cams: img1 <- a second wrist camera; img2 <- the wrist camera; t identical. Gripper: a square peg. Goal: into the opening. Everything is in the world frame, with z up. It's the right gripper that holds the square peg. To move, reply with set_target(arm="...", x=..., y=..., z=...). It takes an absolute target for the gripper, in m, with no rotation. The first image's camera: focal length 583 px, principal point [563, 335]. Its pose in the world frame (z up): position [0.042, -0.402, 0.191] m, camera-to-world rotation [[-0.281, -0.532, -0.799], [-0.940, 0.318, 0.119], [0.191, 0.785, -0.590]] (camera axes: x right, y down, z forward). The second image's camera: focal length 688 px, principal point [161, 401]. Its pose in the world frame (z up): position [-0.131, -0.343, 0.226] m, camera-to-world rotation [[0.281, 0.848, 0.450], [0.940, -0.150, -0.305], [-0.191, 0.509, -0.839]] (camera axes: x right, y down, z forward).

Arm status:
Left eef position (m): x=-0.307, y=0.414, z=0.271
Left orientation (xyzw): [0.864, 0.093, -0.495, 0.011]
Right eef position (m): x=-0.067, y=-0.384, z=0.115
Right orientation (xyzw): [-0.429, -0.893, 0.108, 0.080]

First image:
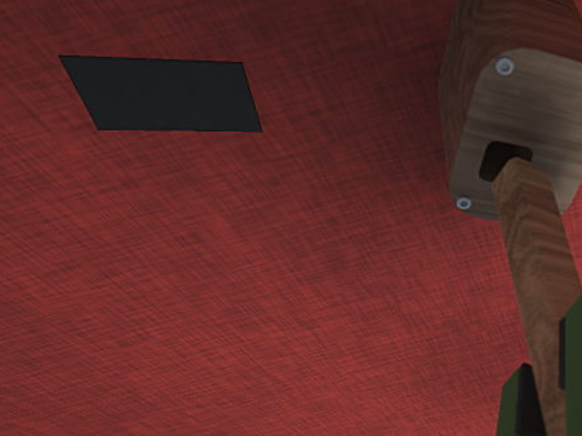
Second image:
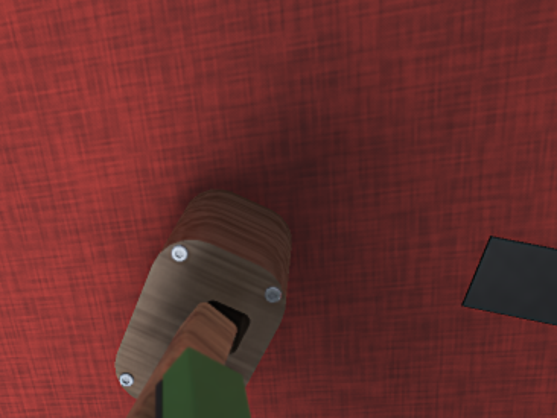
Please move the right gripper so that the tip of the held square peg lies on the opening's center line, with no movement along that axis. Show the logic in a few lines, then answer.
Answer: Now at x=-0.067, y=-0.384, z=0.115
Move by x=0.002, y=0.003, z=0.000
x: -0.067 + 0.002 = -0.065
y: -0.384 + 0.003 = -0.381
z: 0.115 + 0.000 = 0.115
Final answer: set_target(arm="right", x=-0.065, y=-0.381, z=0.115)

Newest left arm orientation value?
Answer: [0.864, 0.093, -0.495, 0.011]
